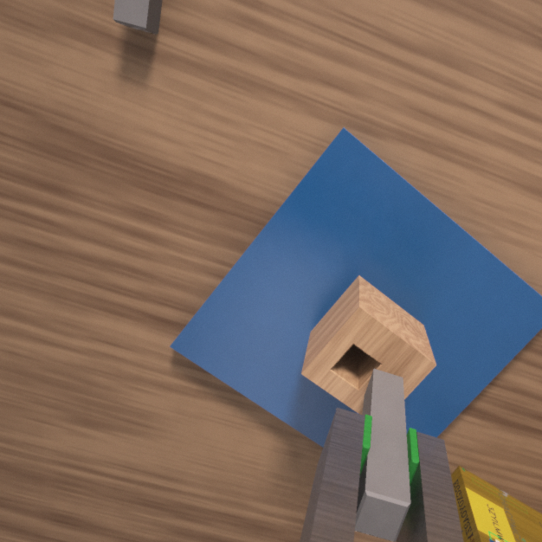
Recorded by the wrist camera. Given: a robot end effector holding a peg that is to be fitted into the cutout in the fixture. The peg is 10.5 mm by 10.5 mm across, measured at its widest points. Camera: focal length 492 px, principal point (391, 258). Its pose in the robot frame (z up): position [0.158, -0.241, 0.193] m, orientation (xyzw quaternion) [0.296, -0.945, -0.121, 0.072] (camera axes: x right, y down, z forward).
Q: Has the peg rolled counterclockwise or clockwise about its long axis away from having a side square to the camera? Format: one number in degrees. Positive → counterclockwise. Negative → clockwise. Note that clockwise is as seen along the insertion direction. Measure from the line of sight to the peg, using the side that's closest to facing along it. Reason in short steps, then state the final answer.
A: Across its tip, its midline runs from (370, 381) to (396, 389)
Square to the camera, that would run from (370, 385) to (397, 385)
So it's rolled about 17° clockwise
=> -17
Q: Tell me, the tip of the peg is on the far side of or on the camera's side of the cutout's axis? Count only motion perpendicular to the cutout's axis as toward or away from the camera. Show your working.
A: Tip at (383, 385), cutout at (356, 367)
Gap along the axis ≈ 0.7 mm
Pushed straight in, it lands at (383, 384)
Its miss has a component of 18.8 px away from the camera
Scale that way ≈ 2.61 px/mm
Offset = 18.8 / 2.61 = 7.2 mm
=> Far side
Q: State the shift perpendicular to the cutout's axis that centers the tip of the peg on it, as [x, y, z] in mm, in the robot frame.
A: [11.6, -0.3, 0.0]
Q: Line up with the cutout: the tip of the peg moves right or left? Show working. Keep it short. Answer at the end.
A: Tip at (383, 385), cutout at (356, 367)
Gap along the axis ≈ 0.7 mm
Pushed straight in, it lands at (383, 384)
Its miss has a component of 26.6 px right
Scale that way ≈ 2.92 px/mm
Offset = 26.6 / 2.92 = 9.1 mm
=> Left
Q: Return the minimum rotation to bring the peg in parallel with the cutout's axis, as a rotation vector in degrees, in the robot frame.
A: [-1, -5, 0]
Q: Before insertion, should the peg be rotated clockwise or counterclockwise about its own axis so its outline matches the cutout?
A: Clockwise
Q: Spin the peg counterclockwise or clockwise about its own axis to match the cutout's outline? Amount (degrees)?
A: Clockwise, 21°
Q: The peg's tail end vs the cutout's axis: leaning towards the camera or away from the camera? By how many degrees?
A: Towards, 4°
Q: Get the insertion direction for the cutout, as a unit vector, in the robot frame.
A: [0.00, 0.00, -1.00]
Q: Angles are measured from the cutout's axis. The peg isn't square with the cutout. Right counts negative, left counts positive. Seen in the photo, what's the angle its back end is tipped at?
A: 3°
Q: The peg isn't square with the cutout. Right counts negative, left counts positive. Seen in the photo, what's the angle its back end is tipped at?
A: 3°
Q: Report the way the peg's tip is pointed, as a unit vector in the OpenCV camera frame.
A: [0.00, -0.21, 0.98]
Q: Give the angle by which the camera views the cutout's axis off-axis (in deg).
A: 28°
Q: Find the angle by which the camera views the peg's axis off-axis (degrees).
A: 27°
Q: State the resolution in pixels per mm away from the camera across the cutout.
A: 2.6
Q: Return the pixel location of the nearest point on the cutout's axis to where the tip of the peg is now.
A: (356, 368)
